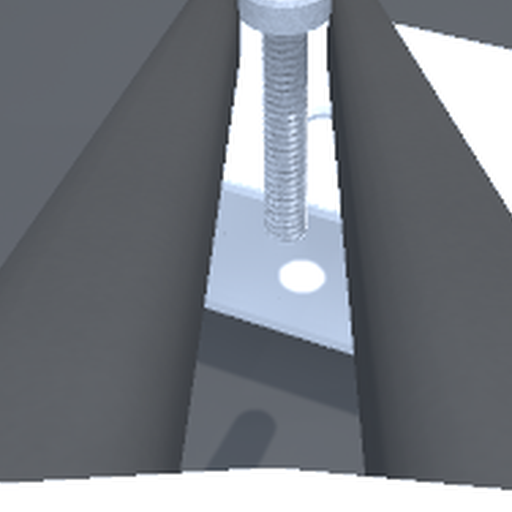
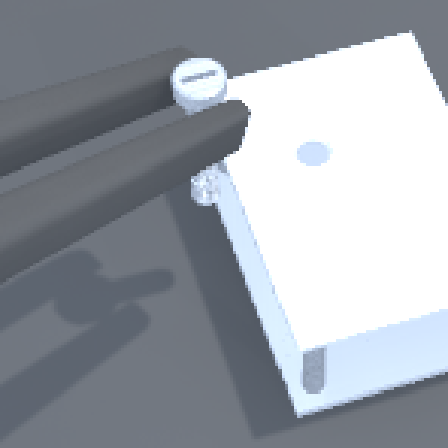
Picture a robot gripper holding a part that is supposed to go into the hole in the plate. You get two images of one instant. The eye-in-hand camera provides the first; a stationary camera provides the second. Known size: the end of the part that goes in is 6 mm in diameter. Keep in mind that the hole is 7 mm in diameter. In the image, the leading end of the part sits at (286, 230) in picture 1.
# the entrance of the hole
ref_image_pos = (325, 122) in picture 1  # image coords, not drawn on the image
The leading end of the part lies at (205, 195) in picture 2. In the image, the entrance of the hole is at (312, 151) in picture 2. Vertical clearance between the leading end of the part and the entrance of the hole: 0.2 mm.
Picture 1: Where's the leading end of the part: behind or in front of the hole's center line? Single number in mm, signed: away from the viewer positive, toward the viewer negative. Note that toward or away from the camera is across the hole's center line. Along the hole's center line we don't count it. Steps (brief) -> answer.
Picture 1: lower end at (286, 230), hole at (325, 122)
Picture 2: lower end at (205, 195), hole at (312, 151)
Let g be the gap along the axis, d the offset away from picture 1's camera, and s the offset to the right in picture 1
s ≈ -5.1 mm
In picture 1 it looks -15.2 mm out along the axis: 0.81 g + 0.59 d + 0.01 s = -15.2
In picture 2 it looks -23.0 mm across the axis (right is positive): 0.76 d + 0.65 s = -23.0
Solving: g = 0.2 mm, d = -25.9 mm
=> -25.9
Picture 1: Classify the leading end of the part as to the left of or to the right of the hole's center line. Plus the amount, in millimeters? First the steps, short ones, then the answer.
Lower end at (286, 230), hole at (325, 122)
Gap along the axis ≈ 0.2 mm
Pushed straight in, it lands at (286, 232)
Its miss has a component of 34.6 px to the left
Scale that way ≈ 6.76 px/mm
Offset = 34.6 / 6.76 = 5.1 mm
=> 5.1 mm left
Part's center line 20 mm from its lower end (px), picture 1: (285, 113)
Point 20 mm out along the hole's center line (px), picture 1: (330, 13)
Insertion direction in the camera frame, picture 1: [-0.03, 0.87, 0.48]
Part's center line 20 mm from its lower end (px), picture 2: (202, 137)
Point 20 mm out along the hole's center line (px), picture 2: (314, 94)
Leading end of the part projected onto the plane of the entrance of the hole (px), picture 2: (205, 195)
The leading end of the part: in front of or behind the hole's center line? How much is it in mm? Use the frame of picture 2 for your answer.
11.9 mm in front
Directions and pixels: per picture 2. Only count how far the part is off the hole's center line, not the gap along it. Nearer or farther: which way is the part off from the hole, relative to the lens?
Nearer
